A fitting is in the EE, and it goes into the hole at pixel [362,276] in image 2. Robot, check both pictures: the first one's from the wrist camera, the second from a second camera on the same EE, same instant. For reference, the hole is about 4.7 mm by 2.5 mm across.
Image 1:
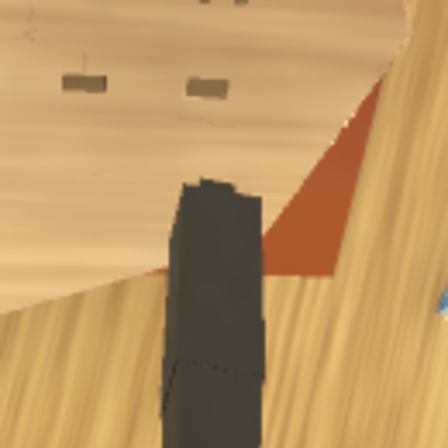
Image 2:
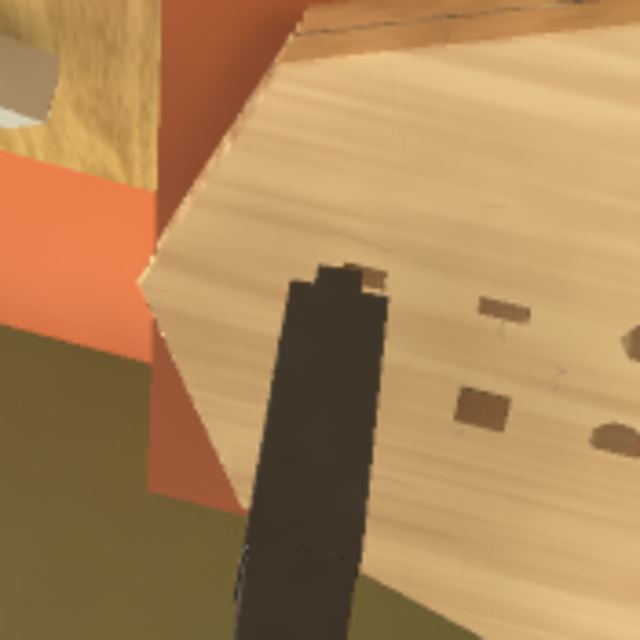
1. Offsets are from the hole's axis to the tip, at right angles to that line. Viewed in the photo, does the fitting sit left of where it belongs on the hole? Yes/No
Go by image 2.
Yes
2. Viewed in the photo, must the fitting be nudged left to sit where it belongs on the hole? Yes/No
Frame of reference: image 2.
No
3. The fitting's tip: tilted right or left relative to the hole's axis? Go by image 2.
Left
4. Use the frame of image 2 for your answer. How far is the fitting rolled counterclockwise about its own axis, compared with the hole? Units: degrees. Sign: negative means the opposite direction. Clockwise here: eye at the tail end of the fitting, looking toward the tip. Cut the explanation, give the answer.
-4
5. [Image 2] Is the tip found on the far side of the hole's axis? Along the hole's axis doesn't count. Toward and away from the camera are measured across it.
No
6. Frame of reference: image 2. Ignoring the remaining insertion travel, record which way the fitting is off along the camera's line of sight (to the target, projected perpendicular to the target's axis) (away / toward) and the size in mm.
Toward, 7 mm
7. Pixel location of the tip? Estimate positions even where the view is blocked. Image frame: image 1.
[215, 187]
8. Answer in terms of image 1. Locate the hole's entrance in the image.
[207, 88]
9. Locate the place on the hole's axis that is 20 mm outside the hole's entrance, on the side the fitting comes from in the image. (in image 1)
[235, 198]
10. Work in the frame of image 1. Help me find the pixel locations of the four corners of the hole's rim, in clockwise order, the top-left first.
[188, 78], [229, 80], [225, 98], [185, 97]
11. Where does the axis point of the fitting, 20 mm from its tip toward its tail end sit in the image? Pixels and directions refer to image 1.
[213, 306]
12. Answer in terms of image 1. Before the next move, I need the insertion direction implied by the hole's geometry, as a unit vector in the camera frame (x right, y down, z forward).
[-0.13, -0.56, 0.82]
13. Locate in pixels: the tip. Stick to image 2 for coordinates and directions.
[339, 275]
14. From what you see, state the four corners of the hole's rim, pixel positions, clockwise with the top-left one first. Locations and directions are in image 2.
[340, 261], [387, 272], [384, 291], [337, 280]
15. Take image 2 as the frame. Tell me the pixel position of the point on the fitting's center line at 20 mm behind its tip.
[315, 447]
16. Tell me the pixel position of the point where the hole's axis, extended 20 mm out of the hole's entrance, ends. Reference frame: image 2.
[306, 426]
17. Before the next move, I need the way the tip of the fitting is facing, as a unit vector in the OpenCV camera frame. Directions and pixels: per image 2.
[0.04, -0.63, 0.77]
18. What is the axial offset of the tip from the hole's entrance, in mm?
9
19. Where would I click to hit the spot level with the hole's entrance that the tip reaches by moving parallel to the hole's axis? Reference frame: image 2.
[362, 216]
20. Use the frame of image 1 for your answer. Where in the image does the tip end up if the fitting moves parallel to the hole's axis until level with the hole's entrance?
[204, 142]
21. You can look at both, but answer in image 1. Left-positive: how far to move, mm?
-2 mm
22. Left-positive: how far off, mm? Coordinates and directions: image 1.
2 mm
